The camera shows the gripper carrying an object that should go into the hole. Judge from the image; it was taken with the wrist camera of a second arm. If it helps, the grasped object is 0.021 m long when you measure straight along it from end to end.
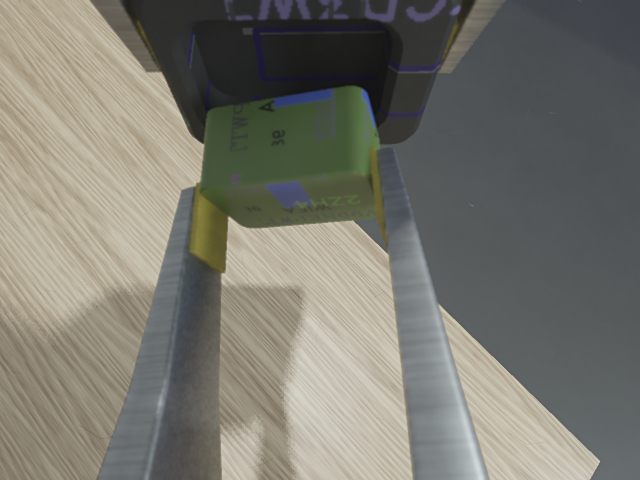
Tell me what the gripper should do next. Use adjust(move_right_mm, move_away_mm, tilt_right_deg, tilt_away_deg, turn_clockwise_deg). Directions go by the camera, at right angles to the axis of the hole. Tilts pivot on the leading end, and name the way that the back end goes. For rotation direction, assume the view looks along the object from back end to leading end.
adjust(-1.6, -9.0, 2, -4, 16)
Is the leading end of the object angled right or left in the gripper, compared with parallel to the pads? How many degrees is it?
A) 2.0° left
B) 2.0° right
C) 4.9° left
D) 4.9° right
D
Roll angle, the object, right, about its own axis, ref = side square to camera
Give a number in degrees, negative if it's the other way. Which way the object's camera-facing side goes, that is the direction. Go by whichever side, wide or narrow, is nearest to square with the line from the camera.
-18.9
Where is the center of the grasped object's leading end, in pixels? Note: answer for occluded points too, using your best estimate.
x=297, y=128
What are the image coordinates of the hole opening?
x=290, y=88
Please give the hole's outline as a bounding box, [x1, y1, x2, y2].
[171, 26, 399, 133]
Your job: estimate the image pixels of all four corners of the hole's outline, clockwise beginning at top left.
x=171, y=29, x=399, y=26, x=377, y=130, x=211, y=133
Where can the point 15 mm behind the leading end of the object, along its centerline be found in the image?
x=296, y=183
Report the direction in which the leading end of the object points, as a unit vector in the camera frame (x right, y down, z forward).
[0.01, -0.95, 0.31]
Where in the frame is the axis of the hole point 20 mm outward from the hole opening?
x=290, y=161
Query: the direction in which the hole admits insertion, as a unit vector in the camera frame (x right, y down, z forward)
[-0.02, -0.93, 0.38]
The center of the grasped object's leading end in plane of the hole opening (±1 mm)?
No
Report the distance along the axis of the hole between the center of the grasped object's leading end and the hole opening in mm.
5 mm
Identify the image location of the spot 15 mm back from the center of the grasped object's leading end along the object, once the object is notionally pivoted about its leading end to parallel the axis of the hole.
x=298, y=181
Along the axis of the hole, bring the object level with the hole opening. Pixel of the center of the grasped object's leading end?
x=297, y=113
